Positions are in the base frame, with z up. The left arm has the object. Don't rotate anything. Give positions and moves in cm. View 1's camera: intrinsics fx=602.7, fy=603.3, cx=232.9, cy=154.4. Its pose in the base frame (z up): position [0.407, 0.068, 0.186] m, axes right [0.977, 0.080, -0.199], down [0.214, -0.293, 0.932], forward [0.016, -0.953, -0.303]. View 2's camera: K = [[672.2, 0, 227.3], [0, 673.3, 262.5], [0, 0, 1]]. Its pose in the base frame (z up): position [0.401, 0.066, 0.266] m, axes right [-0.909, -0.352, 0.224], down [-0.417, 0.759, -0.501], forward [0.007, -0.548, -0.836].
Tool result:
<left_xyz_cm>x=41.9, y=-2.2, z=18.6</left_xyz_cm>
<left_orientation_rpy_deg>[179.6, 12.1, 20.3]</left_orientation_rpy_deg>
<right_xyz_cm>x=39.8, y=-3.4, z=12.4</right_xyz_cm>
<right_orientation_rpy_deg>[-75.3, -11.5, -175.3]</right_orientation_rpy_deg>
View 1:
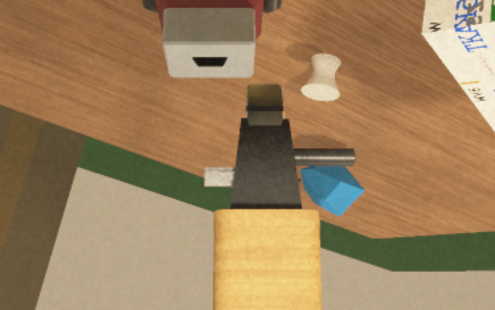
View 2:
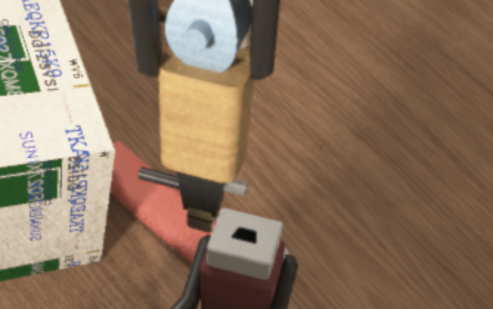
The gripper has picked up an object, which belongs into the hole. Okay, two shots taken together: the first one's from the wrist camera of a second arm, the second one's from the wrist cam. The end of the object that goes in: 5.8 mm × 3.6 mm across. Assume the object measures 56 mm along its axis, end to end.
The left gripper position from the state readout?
x=41.9, y=-2.2, z=18.6
